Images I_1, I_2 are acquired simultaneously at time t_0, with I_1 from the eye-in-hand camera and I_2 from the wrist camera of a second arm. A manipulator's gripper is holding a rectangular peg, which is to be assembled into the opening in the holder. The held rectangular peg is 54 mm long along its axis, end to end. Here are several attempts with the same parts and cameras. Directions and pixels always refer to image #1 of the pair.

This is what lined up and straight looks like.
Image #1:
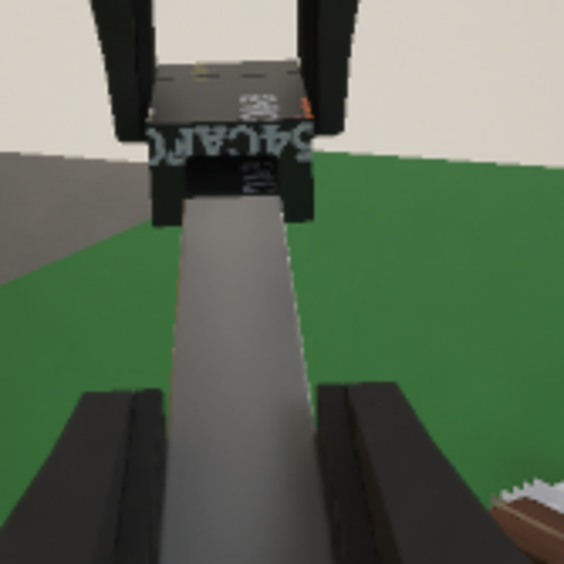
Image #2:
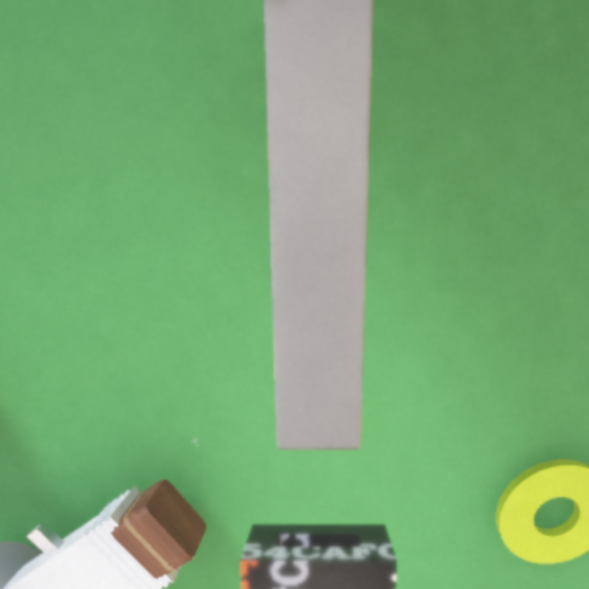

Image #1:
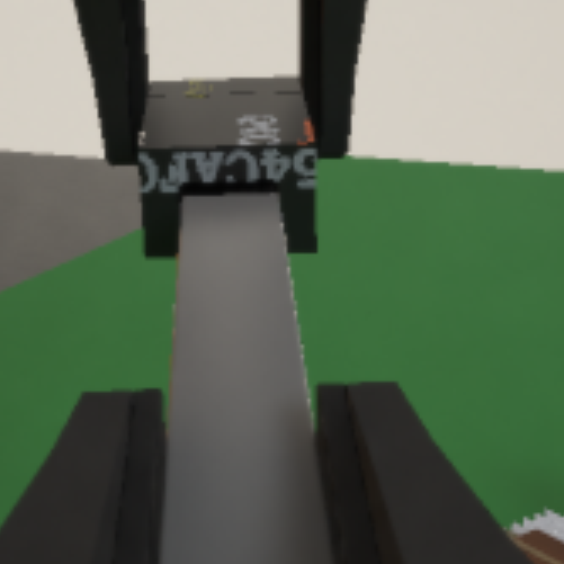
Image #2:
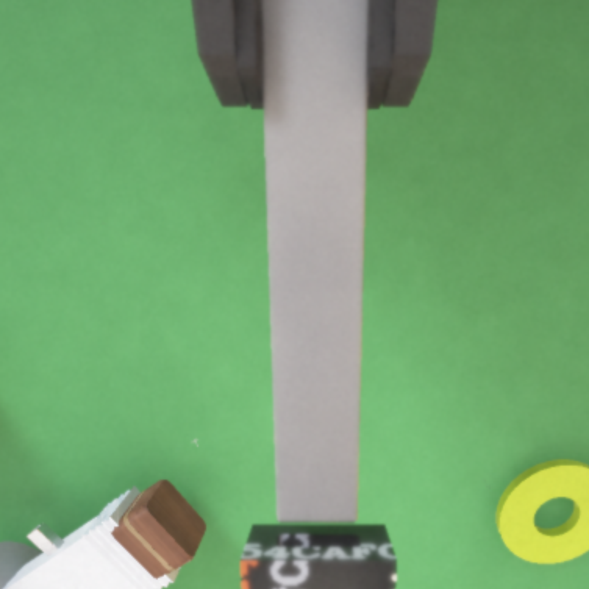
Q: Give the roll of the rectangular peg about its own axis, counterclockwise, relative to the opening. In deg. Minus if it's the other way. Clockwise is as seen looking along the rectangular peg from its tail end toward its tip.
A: 0

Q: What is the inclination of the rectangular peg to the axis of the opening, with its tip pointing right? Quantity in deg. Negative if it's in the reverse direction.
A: 0

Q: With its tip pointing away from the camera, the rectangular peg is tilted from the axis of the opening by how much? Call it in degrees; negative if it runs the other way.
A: 0

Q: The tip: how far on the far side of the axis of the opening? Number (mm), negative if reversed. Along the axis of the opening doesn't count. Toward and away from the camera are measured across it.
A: -0.1

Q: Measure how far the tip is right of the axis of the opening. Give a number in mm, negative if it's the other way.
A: +0.2

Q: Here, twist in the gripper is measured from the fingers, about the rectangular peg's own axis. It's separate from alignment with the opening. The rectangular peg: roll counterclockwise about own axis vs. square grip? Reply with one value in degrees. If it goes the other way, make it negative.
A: 0
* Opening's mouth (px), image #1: (228, 201)
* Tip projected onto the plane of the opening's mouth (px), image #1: (230, 200)
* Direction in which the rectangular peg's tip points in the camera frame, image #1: [0.00, -0.32, 0.95]

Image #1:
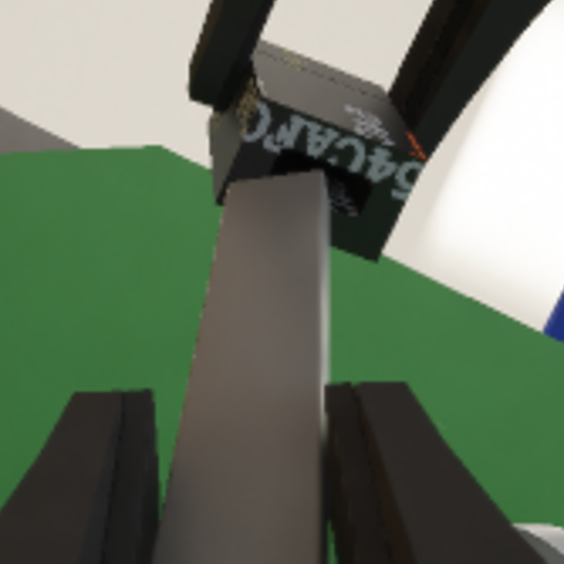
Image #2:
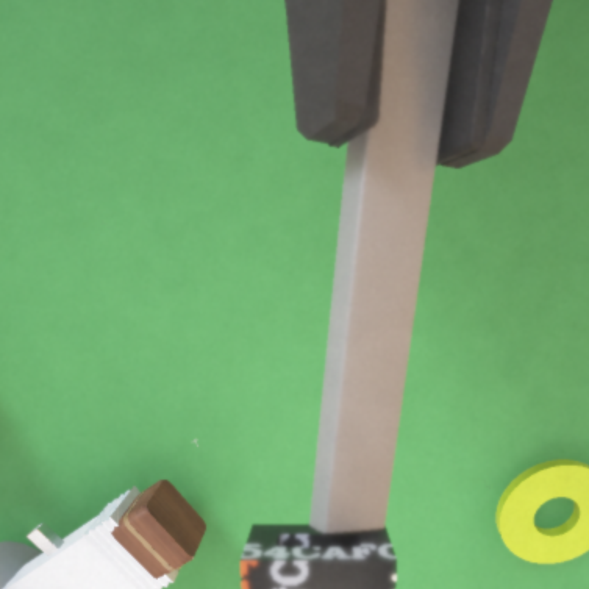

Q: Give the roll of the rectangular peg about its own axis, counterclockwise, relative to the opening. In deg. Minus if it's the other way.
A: +33

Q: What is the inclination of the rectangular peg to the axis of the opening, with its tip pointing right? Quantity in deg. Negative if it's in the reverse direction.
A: +7

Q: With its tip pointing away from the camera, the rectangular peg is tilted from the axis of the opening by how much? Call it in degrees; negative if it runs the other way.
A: 0

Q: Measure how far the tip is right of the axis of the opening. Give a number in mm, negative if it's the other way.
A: -3.9

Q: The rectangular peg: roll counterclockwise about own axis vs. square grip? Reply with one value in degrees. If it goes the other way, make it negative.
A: +8
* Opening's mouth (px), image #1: (320, 182)
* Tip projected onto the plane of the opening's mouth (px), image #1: (277, 189)
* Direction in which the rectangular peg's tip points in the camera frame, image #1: [0.09, -0.37, 0.93]
